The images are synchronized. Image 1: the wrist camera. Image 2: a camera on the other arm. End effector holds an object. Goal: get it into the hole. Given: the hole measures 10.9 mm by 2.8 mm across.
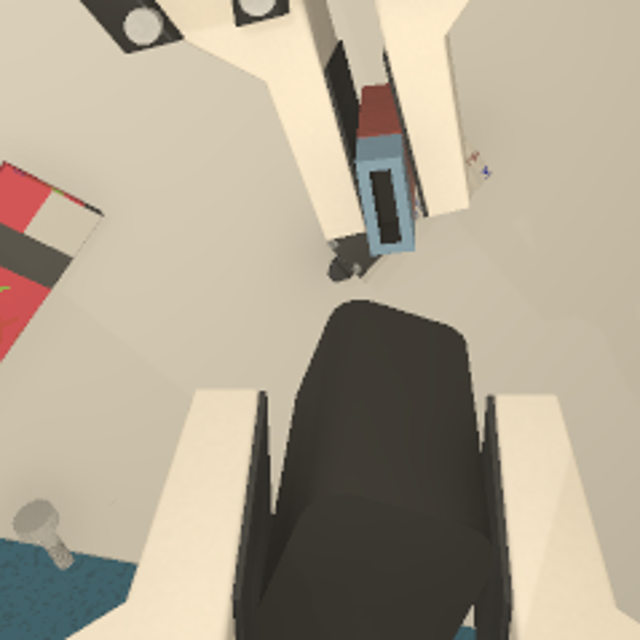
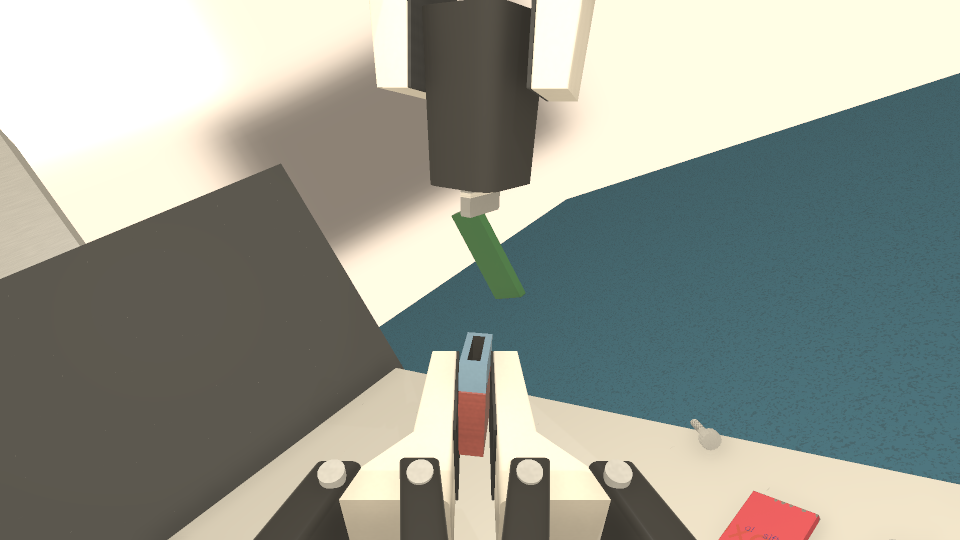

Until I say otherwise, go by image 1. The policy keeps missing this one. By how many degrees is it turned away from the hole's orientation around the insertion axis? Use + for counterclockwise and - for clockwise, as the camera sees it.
-28°
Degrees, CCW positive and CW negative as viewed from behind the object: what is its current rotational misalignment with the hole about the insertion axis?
-28°
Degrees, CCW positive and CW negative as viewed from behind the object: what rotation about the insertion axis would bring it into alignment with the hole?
28°
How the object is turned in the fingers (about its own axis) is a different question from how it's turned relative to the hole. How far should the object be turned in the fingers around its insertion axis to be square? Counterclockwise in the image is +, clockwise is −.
19°
